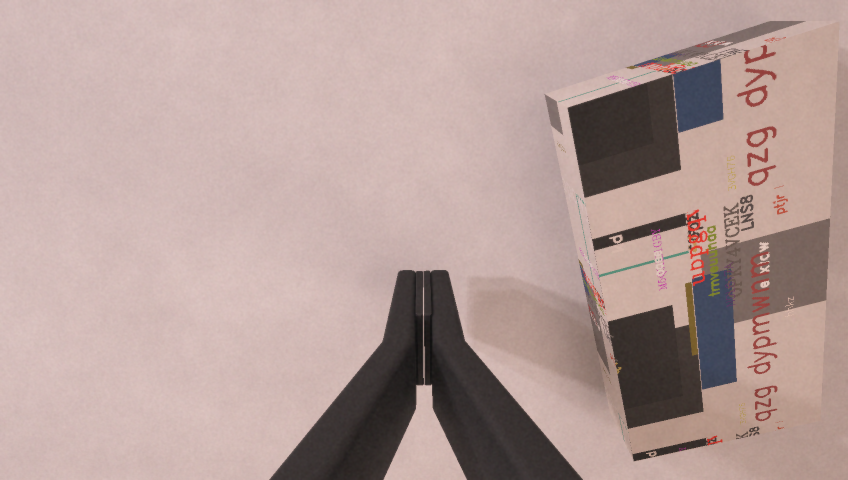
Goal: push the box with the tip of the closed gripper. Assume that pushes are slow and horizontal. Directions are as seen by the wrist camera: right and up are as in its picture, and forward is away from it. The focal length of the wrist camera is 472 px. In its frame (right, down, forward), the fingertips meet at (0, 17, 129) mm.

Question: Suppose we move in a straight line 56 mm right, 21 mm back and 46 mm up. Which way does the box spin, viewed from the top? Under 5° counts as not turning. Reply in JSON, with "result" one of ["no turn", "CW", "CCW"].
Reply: {"result": "CW"}
